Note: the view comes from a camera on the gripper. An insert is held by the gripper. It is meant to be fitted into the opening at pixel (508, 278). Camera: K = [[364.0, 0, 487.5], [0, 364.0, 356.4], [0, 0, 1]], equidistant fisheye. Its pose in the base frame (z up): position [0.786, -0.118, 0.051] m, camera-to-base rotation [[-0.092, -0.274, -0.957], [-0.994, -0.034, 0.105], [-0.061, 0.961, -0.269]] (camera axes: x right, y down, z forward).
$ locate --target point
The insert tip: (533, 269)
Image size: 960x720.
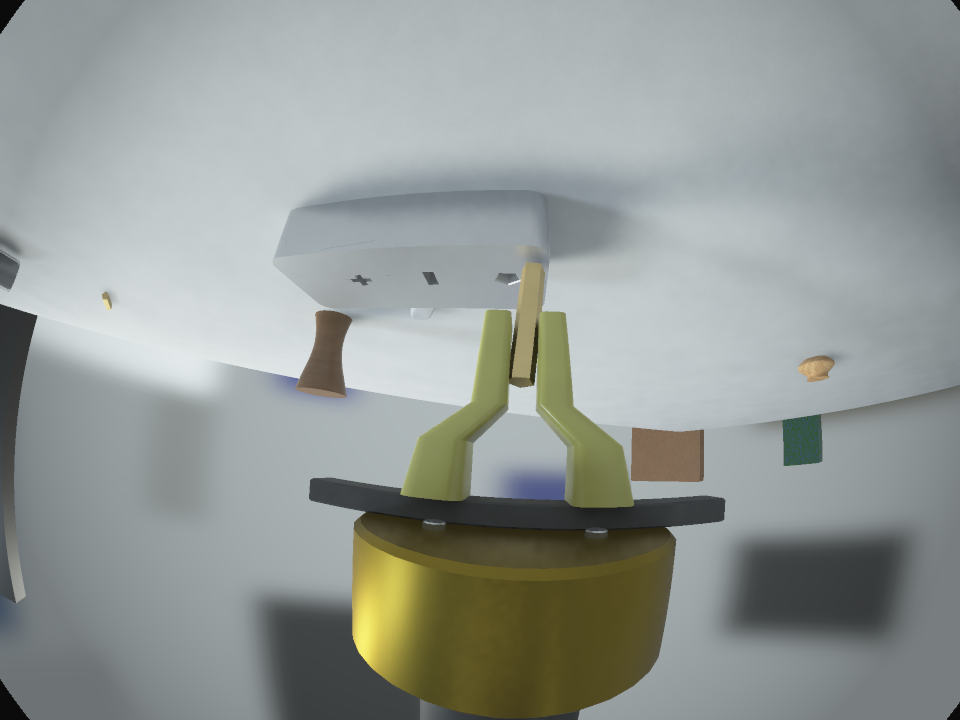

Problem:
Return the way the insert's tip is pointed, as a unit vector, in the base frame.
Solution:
[-0.19, -0.07, -0.98]
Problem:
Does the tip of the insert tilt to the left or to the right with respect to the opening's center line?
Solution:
right
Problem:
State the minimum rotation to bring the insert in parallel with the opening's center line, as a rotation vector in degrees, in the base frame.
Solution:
[4, -11, 0]
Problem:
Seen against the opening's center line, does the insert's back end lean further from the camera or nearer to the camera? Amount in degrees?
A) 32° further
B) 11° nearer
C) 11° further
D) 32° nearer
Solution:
B
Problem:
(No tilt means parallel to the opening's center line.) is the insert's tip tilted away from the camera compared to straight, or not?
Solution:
yes
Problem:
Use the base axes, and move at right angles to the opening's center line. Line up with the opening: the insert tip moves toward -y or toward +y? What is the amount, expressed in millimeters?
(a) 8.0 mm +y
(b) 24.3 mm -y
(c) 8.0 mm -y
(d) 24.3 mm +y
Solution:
a
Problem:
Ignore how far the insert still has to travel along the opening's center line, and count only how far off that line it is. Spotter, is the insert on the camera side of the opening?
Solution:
Yes
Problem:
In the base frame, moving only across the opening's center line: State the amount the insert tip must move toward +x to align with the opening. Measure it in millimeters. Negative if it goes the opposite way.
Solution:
-10.4
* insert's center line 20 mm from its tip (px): (527, 326)
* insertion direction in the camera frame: [0.06, -0.96, 0.27]
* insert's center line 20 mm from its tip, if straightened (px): (532, 333)
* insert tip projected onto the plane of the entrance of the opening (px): (533, 262)
